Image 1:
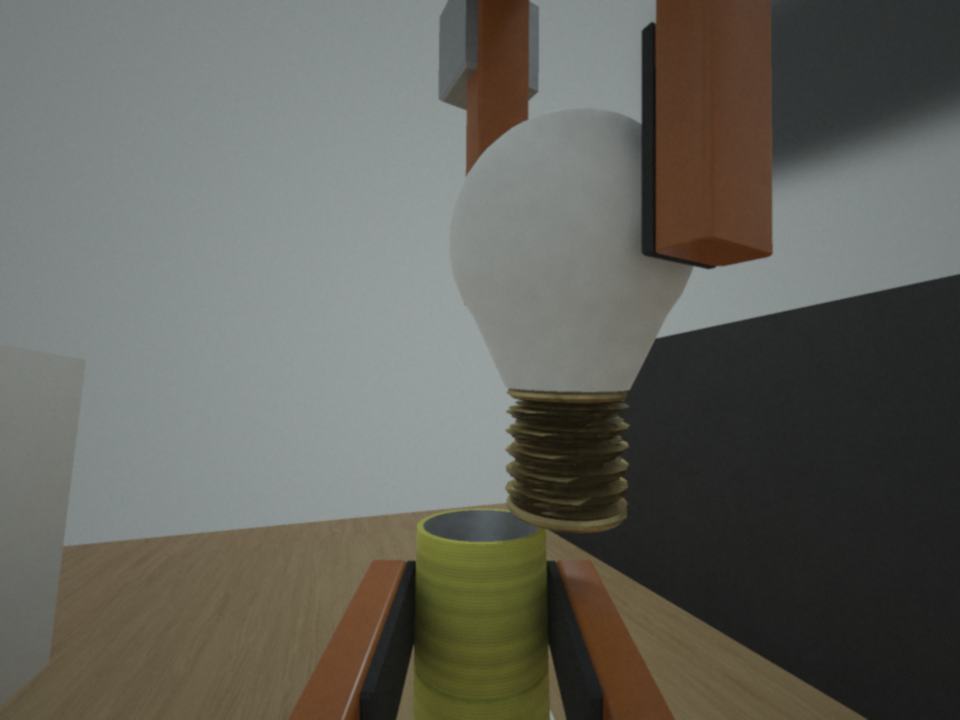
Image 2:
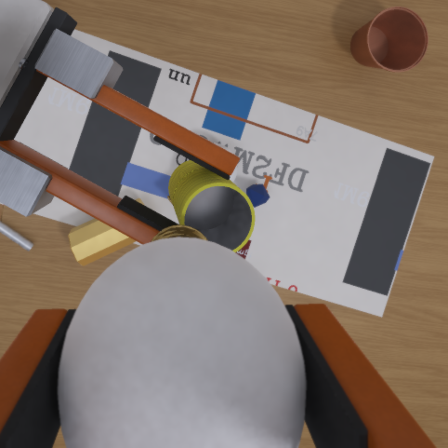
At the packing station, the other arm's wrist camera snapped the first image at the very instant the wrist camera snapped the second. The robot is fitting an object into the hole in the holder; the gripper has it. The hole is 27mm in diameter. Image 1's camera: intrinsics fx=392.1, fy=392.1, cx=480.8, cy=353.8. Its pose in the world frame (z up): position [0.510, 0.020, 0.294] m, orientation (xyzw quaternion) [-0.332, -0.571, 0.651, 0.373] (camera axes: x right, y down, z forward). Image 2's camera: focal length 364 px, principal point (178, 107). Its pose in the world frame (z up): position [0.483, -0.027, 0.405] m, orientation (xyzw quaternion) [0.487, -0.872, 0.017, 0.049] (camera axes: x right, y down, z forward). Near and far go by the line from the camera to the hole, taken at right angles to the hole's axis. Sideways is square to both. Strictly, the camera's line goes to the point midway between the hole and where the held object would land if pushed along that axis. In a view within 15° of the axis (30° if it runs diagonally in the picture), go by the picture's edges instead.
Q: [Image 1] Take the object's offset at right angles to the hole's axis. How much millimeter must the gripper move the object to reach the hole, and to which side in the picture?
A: 18.6 mm to the left

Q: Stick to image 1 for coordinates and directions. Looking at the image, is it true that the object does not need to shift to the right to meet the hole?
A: Yes

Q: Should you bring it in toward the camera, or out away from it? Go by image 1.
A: Out away from it

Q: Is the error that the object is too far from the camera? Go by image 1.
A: No

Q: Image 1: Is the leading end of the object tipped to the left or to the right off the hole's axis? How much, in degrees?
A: 1 deg left

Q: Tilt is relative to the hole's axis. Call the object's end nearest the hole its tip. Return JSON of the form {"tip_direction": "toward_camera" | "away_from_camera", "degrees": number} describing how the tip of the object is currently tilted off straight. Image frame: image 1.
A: {"tip_direction": "away_from_camera", "degrees": 7}

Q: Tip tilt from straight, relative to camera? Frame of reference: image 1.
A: 7° away from the camera.
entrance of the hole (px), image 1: (481, 523)
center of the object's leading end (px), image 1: (564, 509)
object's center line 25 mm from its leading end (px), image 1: (565, 392)
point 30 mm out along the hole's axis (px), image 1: (481, 394)
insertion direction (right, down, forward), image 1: [0.00, 0.99, -0.15]
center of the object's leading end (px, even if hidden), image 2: (179, 258)
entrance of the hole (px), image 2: (218, 220)
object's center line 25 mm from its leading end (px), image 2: (180, 290)
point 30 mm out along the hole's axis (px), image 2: (240, 253)
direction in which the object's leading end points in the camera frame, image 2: [0.00, 0.02, 1.00]
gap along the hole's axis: 0.0051 m
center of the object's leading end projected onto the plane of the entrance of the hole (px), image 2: (178, 252)
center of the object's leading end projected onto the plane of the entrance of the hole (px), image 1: (565, 534)

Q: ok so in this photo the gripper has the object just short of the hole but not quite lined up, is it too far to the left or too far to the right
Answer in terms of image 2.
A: too far to the left

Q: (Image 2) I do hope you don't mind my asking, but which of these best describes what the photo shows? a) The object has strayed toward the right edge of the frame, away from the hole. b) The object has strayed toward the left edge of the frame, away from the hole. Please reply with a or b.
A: b
